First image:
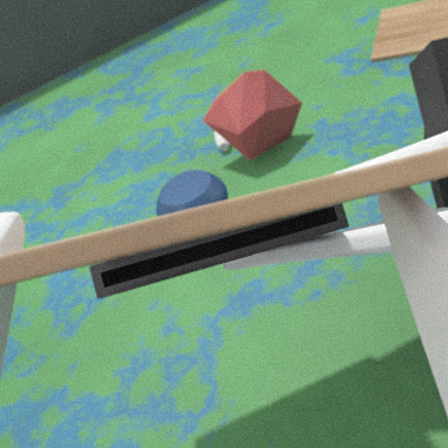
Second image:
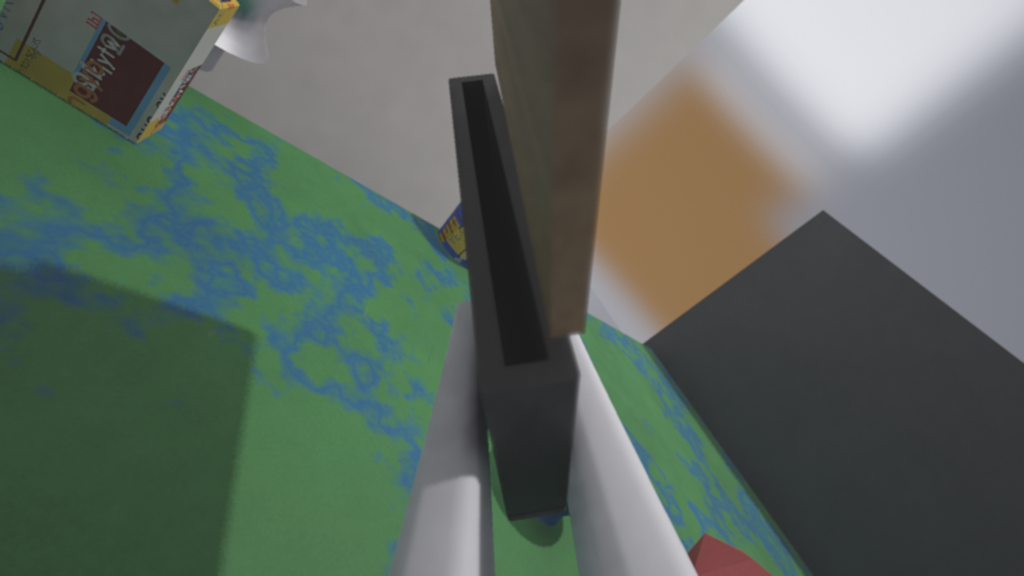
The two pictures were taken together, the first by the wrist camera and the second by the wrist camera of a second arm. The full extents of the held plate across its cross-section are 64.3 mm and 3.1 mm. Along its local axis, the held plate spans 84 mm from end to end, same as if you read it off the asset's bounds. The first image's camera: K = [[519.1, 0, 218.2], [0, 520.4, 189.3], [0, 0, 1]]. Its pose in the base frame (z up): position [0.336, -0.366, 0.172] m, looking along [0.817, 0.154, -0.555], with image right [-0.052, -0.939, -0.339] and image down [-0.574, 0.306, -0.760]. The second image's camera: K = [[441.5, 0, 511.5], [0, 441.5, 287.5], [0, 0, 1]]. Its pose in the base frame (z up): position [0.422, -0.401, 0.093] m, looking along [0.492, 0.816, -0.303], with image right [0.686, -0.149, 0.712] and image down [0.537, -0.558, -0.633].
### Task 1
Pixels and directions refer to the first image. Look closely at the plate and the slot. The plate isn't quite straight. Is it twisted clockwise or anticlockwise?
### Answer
clockwise
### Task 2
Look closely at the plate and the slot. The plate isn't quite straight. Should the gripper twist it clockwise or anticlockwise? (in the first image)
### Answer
anticlockwise
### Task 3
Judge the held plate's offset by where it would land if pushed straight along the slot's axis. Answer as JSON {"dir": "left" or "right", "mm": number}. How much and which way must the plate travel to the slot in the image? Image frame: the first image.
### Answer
{"dir": "right", "mm": 1.2}
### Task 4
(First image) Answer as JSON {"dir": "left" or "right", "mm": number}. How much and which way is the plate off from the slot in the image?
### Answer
{"dir": "left", "mm": 1.2}
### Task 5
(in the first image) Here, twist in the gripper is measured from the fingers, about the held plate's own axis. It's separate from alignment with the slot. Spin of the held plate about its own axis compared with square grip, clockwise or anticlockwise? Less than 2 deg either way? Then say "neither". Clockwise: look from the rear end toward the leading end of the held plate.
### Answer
Anticlockwise
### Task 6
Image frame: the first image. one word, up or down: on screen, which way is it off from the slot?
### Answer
up
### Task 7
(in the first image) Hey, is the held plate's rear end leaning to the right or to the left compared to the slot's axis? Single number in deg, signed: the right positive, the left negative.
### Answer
0.0
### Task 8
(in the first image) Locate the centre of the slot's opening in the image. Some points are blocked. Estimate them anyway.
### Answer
[220, 246]
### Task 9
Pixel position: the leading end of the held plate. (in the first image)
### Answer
[216, 228]
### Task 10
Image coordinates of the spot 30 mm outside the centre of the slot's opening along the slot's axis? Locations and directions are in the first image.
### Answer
[224, 248]
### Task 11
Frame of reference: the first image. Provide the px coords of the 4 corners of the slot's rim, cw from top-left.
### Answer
[100, 272], [333, 205], [338, 220], [104, 288]
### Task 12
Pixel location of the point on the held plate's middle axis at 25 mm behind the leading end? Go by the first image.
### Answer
[218, 226]
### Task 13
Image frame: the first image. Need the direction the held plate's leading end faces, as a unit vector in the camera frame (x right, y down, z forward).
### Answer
[-0.03, 0.09, 1.00]
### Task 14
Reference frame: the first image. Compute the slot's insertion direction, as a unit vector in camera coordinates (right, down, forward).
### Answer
[-0.03, 0.09, 1.00]
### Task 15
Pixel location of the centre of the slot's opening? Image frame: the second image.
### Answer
[489, 172]
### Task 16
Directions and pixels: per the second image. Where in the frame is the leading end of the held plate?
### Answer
[523, 151]
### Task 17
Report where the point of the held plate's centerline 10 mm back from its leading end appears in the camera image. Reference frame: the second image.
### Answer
[520, 77]
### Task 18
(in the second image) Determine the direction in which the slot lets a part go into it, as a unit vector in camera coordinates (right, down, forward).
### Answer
[0.06, 0.68, 0.73]
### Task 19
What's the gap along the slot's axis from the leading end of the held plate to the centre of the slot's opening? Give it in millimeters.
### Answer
2.6 mm
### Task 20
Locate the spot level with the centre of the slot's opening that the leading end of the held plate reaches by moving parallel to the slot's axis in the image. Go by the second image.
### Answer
[524, 168]
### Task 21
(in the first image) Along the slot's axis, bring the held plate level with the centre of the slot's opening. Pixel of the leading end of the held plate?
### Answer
[216, 228]
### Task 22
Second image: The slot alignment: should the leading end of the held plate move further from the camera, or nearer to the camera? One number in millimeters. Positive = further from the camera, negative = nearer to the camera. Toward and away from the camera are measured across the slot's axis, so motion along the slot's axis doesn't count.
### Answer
-0.3
